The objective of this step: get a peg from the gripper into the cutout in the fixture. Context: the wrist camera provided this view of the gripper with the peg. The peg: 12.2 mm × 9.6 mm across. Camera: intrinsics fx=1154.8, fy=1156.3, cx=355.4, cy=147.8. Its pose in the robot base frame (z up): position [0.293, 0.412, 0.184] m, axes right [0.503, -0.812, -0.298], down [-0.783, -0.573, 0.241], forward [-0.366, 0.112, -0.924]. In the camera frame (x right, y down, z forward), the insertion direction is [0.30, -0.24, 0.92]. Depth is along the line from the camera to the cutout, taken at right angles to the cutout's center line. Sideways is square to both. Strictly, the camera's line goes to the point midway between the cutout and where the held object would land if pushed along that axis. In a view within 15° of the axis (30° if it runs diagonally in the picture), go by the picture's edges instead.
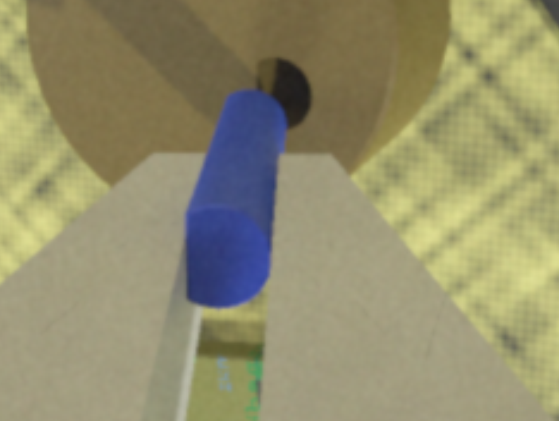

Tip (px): (249, 125)
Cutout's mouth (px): (276, 94)
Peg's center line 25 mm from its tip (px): (240, 163)
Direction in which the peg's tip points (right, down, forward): [-0.04, -0.24, 0.97]
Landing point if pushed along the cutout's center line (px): (260, 118)
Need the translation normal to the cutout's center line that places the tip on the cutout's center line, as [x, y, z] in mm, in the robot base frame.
[5.4, -0.3, 0.0]
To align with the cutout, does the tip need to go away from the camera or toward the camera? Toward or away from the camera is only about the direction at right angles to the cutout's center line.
Toward
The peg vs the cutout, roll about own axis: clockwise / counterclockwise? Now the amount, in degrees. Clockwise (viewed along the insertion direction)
1° counterclockwise
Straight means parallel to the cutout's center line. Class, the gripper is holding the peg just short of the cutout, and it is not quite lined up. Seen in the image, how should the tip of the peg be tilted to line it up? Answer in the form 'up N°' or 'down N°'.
down 9°
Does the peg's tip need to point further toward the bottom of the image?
Yes
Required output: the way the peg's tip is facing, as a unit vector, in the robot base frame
[-0.19, 0.28, -0.94]
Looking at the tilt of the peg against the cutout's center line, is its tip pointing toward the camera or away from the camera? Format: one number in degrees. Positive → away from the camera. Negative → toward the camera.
17
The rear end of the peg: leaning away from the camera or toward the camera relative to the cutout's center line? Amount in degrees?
17° toward
